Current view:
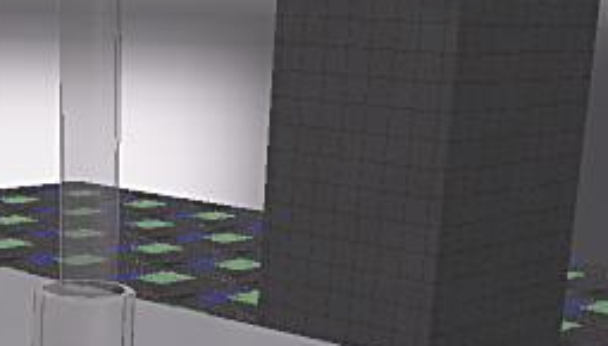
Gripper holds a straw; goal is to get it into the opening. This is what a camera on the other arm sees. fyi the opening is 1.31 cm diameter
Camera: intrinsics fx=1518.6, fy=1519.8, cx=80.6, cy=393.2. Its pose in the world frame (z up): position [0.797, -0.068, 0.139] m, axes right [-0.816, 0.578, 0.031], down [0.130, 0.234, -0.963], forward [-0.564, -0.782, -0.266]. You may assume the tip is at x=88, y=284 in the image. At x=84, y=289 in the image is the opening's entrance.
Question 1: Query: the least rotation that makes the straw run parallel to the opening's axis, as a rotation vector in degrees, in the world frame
[3, -4, 0]
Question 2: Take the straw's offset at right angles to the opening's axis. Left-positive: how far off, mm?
-1 mm
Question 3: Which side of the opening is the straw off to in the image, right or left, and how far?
Right, 1 mm
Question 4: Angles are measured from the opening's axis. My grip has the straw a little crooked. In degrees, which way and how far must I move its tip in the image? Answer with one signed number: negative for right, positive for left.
2°
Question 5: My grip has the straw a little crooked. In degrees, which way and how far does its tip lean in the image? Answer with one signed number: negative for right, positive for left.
-2°
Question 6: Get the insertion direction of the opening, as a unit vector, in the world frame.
[0.00, 0.00, -1.00]
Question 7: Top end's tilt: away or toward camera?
toward
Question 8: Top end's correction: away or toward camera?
away
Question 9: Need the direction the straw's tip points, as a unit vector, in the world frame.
[-0.07, -0.05, -1.00]
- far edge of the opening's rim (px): x=84, y=281
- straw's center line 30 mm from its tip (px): x=89, y=92
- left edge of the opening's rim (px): x=42, y=287
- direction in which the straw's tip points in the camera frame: [0.00, 0.94, 0.35]
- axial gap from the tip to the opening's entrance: 1 mm
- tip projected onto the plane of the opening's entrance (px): x=88, y=287
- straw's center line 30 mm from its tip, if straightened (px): x=95, y=90
